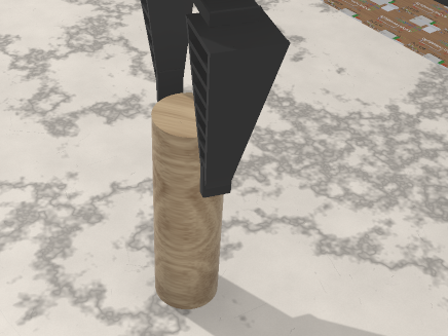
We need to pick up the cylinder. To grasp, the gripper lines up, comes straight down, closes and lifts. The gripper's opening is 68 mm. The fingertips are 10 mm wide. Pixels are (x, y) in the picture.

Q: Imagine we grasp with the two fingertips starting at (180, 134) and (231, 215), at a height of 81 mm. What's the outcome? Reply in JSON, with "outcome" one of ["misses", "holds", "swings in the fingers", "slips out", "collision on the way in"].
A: {"outcome": "holds"}
